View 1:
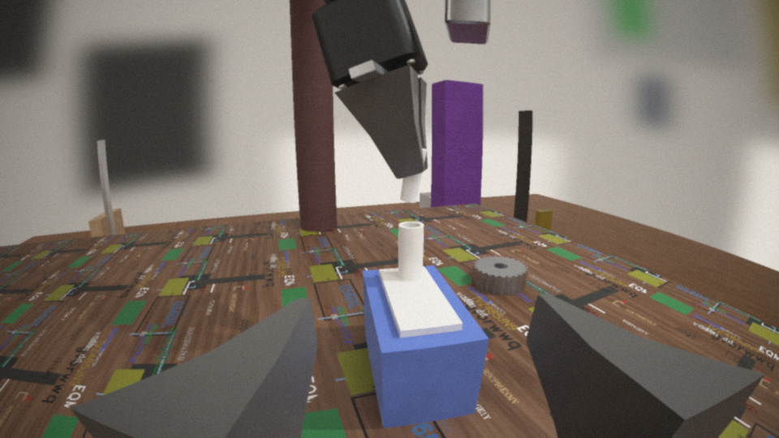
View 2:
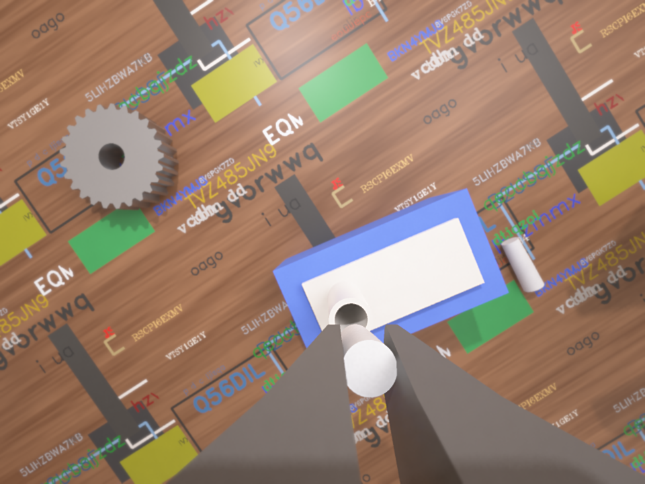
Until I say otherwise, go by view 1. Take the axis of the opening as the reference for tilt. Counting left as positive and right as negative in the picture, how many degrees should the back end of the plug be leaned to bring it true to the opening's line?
9°

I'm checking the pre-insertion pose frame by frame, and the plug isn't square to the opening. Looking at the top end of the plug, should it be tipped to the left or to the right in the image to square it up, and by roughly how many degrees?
To the left, about 9°

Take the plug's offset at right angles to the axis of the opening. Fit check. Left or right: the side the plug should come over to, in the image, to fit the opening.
Right
